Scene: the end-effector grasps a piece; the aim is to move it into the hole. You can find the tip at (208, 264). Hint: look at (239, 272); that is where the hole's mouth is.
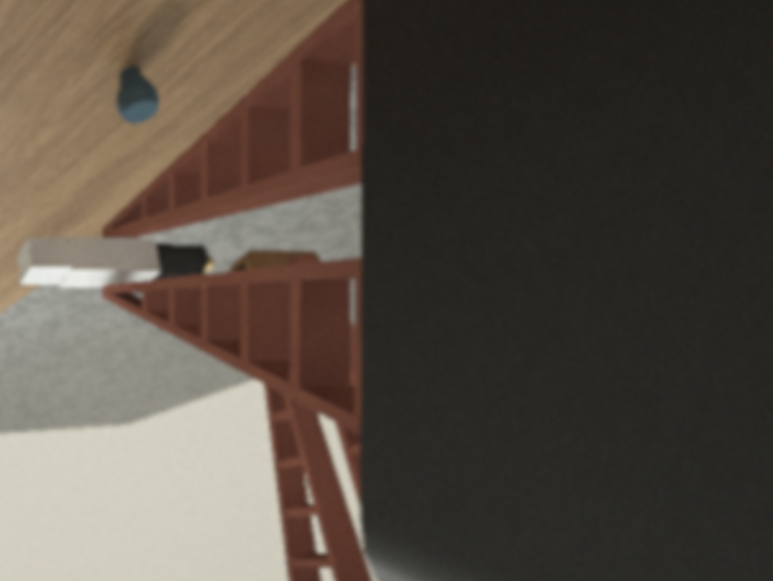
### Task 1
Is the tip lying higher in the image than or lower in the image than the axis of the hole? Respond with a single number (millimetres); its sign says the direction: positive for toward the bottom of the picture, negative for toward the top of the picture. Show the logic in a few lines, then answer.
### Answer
Tip at (208, 264), hole at (239, 272)
Gap along the axis ≈ 10.1 mm
Pushed straight in, it lands at (237, 265)
Its miss has a component of 7.7 px toward the top of the picture
Scale that way ≈ 3.23 px/mm
Offset = 7.7 / 3.23 = 2.4 mm
Answer: -2.4
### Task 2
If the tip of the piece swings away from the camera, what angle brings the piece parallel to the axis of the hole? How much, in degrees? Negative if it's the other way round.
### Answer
0
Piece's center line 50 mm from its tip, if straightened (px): (53, 261)
